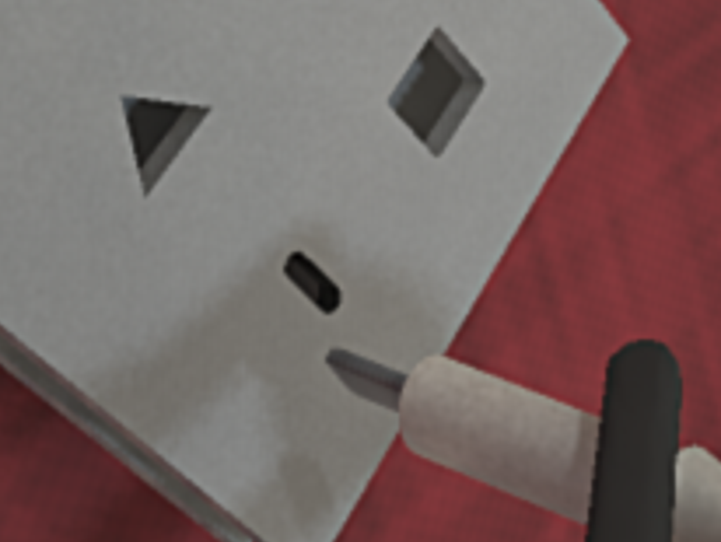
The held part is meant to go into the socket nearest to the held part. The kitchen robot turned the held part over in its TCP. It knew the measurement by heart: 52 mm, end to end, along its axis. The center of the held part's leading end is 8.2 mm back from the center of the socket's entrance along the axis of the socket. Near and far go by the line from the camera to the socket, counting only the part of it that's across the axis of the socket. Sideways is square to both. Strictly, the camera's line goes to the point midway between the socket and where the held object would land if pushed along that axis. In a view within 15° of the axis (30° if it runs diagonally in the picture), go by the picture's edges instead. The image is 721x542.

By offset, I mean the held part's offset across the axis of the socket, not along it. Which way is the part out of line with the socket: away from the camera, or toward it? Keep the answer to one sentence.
It is out of line toward the camera.
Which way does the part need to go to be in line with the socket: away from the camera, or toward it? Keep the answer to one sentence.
It needs to go away from the camera.
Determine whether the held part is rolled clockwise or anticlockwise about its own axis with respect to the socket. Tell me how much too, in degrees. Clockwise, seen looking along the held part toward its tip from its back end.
Anticlockwise, 1 degree
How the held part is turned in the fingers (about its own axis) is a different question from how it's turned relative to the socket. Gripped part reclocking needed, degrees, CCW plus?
-25°
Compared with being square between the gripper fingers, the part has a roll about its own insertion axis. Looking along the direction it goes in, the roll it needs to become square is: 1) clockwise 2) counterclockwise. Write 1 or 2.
1
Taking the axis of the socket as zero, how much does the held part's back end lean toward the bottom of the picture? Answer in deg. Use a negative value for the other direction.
+5
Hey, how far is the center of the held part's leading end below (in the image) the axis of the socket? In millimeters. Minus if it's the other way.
+5.3
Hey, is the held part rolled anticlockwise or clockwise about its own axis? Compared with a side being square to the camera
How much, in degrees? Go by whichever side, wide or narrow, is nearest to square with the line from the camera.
Clockwise, 15 degrees
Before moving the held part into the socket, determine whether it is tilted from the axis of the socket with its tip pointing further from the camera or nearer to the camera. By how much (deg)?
Nearer, 16 degrees
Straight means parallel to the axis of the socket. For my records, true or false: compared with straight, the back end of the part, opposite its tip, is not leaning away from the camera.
False
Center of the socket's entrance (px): (313, 282)
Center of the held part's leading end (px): (341, 368)
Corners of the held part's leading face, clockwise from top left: (333, 345), (358, 377), (349, 392), (323, 360)
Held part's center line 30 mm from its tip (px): (698, 514)
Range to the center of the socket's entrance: 15.5 cm
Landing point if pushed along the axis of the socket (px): (271, 348)
